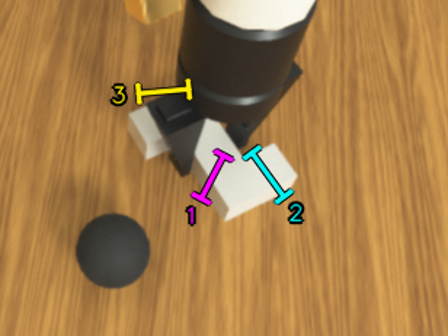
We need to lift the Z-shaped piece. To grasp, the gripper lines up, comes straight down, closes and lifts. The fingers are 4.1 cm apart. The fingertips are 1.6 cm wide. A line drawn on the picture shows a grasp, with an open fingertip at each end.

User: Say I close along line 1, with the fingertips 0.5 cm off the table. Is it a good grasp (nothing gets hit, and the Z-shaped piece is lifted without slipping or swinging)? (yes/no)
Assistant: no
